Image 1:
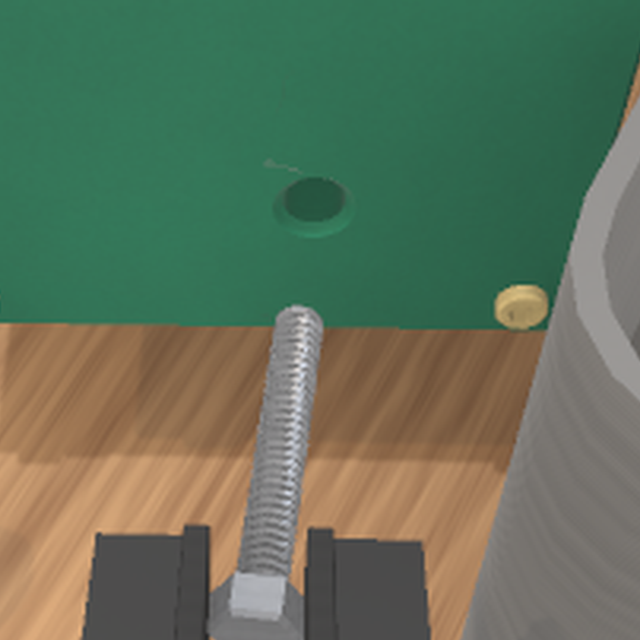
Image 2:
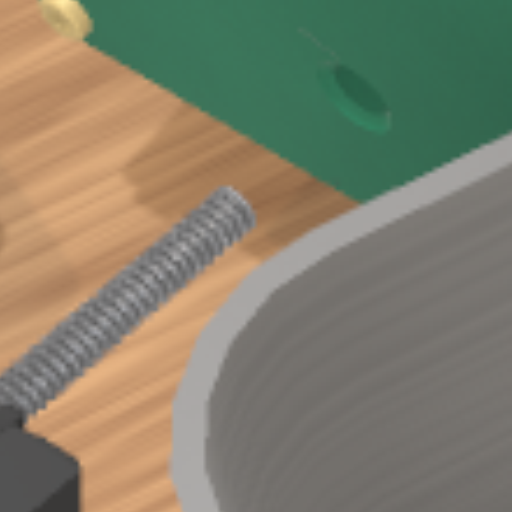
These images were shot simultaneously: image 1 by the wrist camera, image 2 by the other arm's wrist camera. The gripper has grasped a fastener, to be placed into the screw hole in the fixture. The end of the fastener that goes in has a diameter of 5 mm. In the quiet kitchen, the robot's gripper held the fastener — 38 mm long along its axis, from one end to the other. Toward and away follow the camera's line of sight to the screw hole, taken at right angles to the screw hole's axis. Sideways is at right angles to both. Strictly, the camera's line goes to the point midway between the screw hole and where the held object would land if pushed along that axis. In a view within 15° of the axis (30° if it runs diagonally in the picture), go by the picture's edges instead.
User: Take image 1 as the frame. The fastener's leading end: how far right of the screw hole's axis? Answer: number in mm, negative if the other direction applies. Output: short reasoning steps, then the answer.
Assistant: Leading end at (299, 322), screw hole at (314, 208)
Gap along the axis ≈ 15.4 mm
Pushed straight in, it lands at (301, 207)
Its miss has a component of 13.1 px left
Scale that way ≈ 9.54 px/mm
Offset = 13.1 / 9.54 = 1.4 mm
So: -1.4

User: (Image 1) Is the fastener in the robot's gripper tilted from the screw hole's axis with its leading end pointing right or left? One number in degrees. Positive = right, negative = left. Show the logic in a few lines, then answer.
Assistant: Leading end at (299, 322)
30 mm back along its center line: (264, 563)
If it were straight, that would be at (296, 579)
The difference has a component of 31.3 px left
At about 11.08 px/mm, that's 31.3 / 11.08 = 2.8 mm
Its back end leans asin(2.8 / 30) = 5° that way, so its leading end points right
So: 5

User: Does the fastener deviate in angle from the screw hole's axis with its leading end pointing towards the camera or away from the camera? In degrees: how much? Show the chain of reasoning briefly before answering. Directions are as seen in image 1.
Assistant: Leading end at (299, 322)
30 mm back along its center line: (264, 563)
If it were straight, that would be at (296, 579)
The difference has a component of 13.6 px towards the camera
At about 5.64 px/mm, that's 13.6 / 5.64 = 2.4 mm
Its back end leans asin(2.4 / 30) = 5° that way, so its leading end points away from the camera
So: away, 5°
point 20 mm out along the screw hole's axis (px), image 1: (313, 359)
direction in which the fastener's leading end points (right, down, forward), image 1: [0.15, -0.83, 0.53]
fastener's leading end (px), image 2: (238, 205)
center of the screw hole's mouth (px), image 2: (354, 97)
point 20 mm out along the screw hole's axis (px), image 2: (219, 248)
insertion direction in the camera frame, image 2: [0.57, -0.73, 0.37]
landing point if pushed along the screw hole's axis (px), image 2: (342, 89)
